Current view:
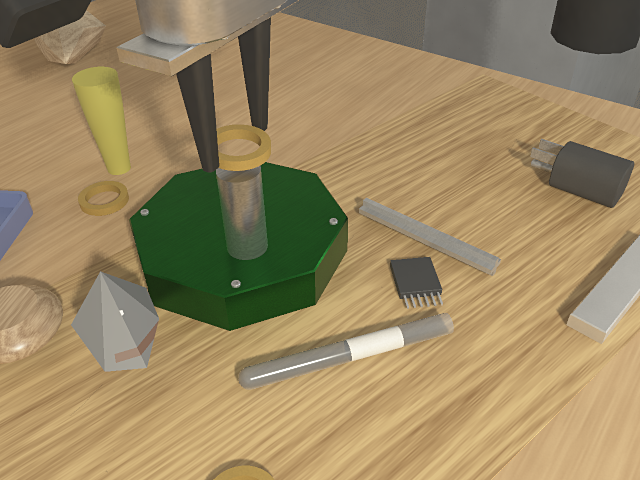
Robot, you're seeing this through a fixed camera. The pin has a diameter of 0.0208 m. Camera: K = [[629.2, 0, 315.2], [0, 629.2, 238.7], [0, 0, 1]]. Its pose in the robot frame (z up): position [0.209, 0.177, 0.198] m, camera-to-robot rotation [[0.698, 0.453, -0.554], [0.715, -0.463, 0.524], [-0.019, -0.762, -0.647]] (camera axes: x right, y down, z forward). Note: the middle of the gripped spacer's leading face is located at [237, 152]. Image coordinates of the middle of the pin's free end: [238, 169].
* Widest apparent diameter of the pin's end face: 45 px
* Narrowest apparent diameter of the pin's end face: 25 px
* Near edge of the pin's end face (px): [239, 182]
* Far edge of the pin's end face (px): [237, 157]
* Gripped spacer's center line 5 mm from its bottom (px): [237, 142]
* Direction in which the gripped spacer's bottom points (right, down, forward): [-0.03, 0.75, 0.67]
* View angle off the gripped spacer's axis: 56.2°
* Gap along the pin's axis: 9.9 mm
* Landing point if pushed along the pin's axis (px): [240, 170]

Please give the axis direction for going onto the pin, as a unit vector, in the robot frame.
[0.00, 0.00, -1.00]

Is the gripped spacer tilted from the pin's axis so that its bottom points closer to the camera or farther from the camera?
Farther

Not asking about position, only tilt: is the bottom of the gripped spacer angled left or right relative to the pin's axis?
Left

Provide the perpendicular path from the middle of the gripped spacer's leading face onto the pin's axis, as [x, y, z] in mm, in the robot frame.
[-1.0, -0.2, 0.0]
